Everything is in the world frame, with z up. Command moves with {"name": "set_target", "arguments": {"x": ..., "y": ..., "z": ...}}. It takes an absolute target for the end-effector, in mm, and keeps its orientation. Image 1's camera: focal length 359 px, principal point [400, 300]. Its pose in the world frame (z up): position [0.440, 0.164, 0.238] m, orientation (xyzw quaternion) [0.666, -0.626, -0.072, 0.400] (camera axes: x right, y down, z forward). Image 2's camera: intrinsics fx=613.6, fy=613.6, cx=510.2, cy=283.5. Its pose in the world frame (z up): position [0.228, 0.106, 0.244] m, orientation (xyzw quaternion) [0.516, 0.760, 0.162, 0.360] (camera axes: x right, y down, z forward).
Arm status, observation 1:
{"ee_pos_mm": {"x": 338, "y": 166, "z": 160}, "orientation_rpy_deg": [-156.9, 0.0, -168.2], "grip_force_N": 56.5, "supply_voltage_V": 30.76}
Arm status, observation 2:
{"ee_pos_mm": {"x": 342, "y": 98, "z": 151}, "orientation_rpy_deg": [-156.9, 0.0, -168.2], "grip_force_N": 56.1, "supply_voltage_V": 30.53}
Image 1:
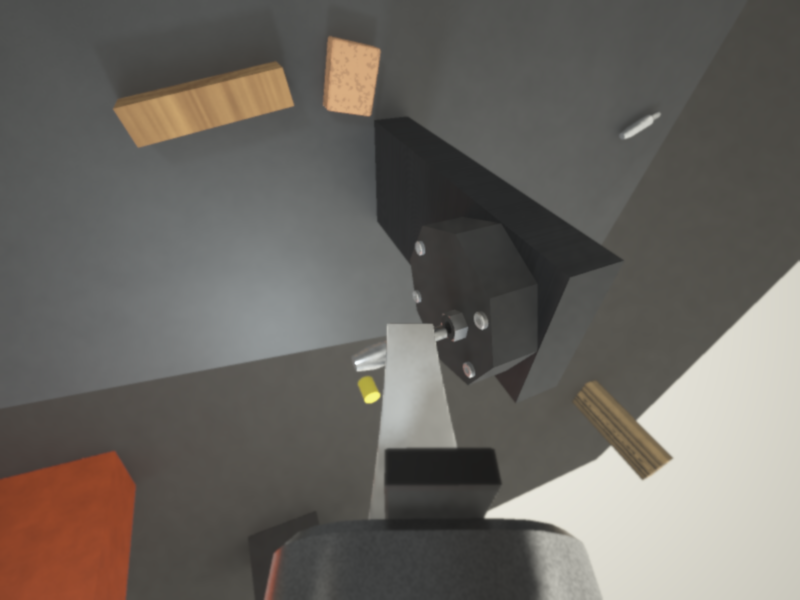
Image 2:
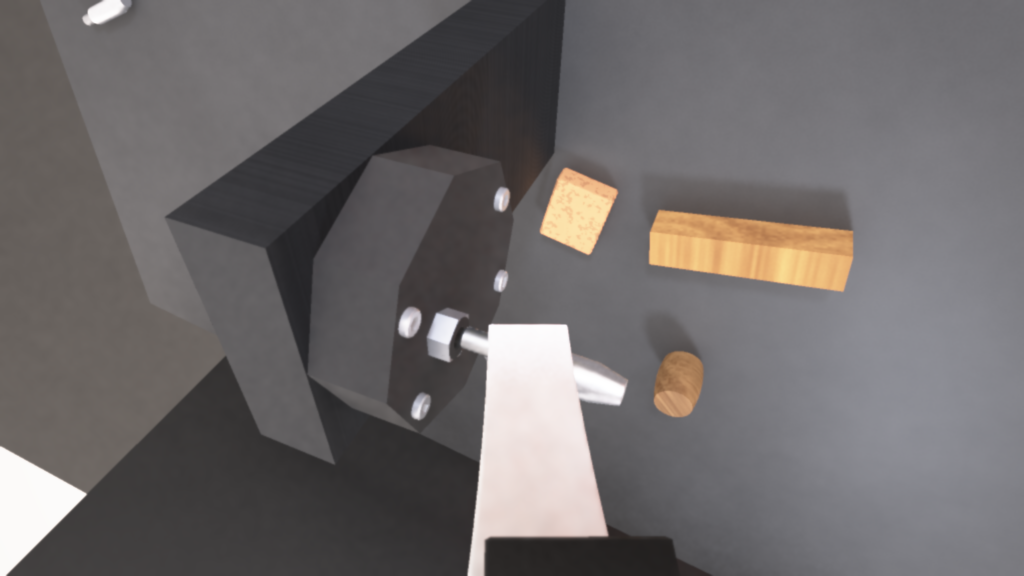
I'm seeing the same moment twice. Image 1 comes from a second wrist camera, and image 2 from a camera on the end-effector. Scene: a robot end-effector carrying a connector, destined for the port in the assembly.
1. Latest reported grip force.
56.1 N

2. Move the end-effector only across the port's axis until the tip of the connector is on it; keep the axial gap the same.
{"name": "set_target", "arguments": {"x": 343, "y": 98, "z": 151}}
